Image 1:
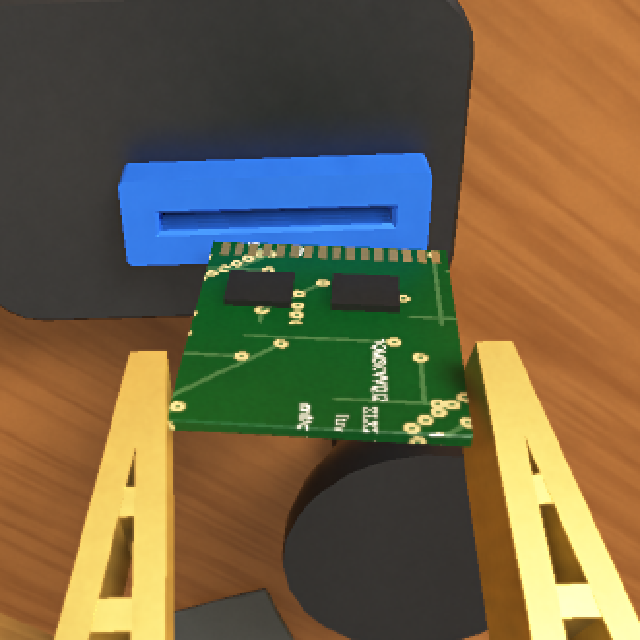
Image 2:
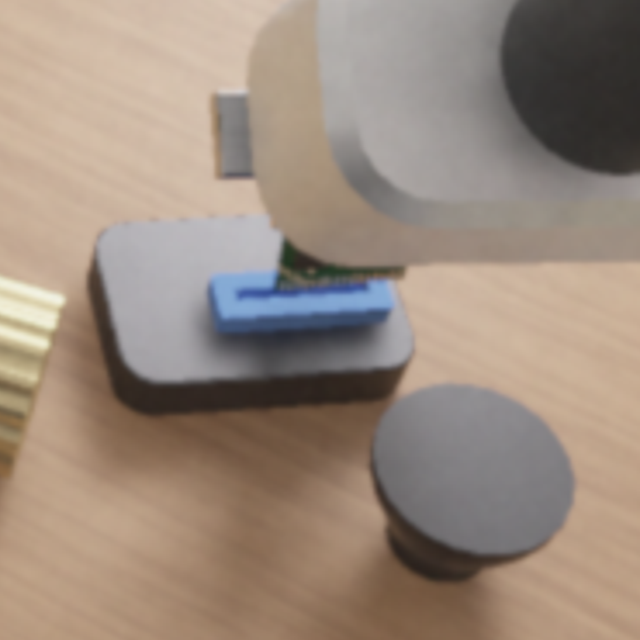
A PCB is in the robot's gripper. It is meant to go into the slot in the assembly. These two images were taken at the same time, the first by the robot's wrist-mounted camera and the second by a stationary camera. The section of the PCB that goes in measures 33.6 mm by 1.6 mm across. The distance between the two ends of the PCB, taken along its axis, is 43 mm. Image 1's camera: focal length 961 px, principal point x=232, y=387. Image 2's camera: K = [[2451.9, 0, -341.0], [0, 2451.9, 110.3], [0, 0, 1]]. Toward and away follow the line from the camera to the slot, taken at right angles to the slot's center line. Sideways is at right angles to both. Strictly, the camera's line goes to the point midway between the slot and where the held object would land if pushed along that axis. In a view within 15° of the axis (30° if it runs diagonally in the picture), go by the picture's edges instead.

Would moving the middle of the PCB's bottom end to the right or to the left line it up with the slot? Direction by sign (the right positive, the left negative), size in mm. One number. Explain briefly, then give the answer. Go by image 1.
Leading end at x=328, y=250, slot at x=275, y=220
Gap along the axis ≈ 5.7 mm
Pushed straight in, it lands at x=325, y=232
Its miss has a component of 49.1 px to the right
Scale that way ≈ 6.7 px/mm
Offset = 49.1 / 6.7 = 7.3 mm
So: -7.3
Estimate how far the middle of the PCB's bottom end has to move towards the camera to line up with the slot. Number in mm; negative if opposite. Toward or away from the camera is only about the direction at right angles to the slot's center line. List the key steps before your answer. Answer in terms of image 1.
Image 1: leading end at x=328, y=250, slot at x=275, y=220
Image 2: leading end at x=338, y=283, slot at x=302, y=290
Let g be the gap along the axis, d the offset away from image 1's camera, and s the offset to the right in image 1
s ≈ 7.3 mm
In image 1 it looks 4.8 mm out along the axis: 0.44 g + 0.9 d - 0.05 s = 4.8
In image 2 it looks 4.9 mm out along the axis: 0.62 g - 0.64 d + 0.45 s = 4.9
Solving: g = 5.7 mm, d = 3.0 mm
So: 3.0
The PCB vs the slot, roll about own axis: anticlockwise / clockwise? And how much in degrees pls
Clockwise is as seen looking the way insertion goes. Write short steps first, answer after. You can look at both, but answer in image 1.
Across its leading end, its midline runs from x=214, y=246 to x=445, y=254
Matched to the slot, that would run from x=214, y=248 to x=446, y=252
So it's rolled about 1° clockwise
So: 1 degree clockwise
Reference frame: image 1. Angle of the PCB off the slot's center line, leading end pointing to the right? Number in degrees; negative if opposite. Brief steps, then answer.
Leading end at x=328, y=250
30 mm back along its center line: x=321, y=367
If it were straight, that would be at x=345, y=367
The difference has a component of 24.2 px to the left
At about 8.34 px/mm, that's 24.2 / 8.34 = 2.9 mm
Its rear end leans asin(2.9 / 30) = 6° that way, so its leading end points to the right
So: 6
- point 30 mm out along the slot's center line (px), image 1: x=280, y=328
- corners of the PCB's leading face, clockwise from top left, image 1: x=213, y=241, x=446, y=249, x=445, y=259, x=214, y=250
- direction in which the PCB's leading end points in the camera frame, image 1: [0.11, -0.59, 0.80]
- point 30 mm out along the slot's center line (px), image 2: x=328, y=221
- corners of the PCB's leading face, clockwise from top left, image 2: x=272, y=287, x=402, y=274, x=404, y=279, x=273, y=292
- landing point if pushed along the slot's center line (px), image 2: x=333, y=296
